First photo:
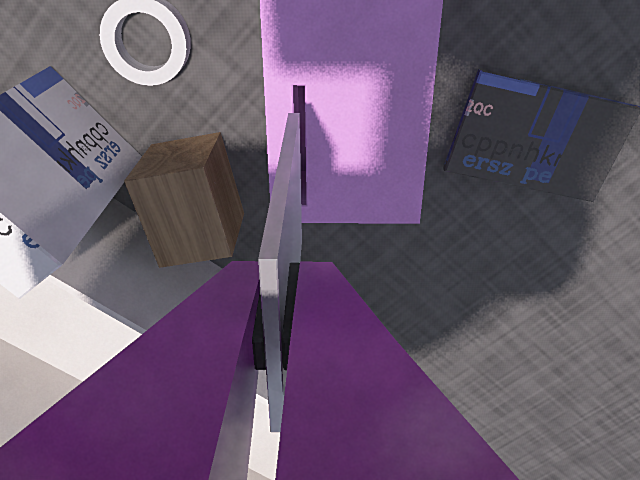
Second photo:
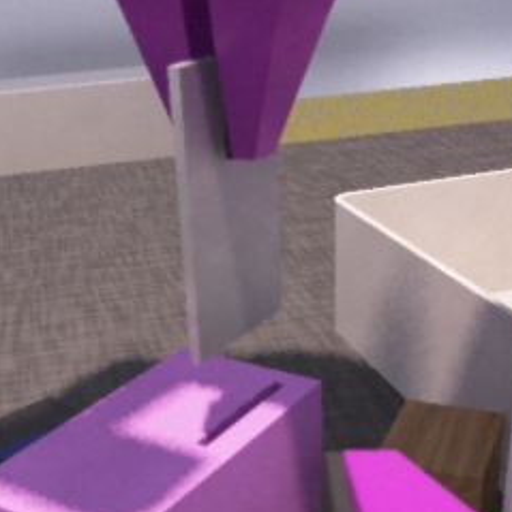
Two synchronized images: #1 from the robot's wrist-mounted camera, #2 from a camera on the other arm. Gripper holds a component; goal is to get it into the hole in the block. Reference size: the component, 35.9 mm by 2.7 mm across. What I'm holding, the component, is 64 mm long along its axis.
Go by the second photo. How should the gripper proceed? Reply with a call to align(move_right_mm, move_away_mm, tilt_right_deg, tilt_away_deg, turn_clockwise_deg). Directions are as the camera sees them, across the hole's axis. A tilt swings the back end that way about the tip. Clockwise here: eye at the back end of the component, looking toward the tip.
align(-0.2, -0.1, 0, 0, 0)
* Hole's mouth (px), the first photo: [300, 148]
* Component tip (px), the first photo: [295, 180]
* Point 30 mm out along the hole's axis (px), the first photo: [294, 195]
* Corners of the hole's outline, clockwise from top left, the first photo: [292, 85], [304, 85], [306, 205], [295, 205]
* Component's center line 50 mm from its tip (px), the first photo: [280, 300]
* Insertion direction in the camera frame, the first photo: [0.02, -0.51, 0.86]
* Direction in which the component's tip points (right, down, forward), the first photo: [0.02, -0.52, 0.86]
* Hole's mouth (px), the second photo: [242, 411]
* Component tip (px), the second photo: [239, 334]
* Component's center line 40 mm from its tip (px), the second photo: [230, 169]
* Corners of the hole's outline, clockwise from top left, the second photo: [194, 442], [274, 381], [284, 384], [206, 446]
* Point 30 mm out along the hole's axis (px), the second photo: [236, 301]
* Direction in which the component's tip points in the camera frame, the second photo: [0.07, 0.87, 0.48]
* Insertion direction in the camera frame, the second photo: [0.07, 0.87, 0.48]
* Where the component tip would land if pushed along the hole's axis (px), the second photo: [243, 411]
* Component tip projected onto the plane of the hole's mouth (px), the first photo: [299, 149]
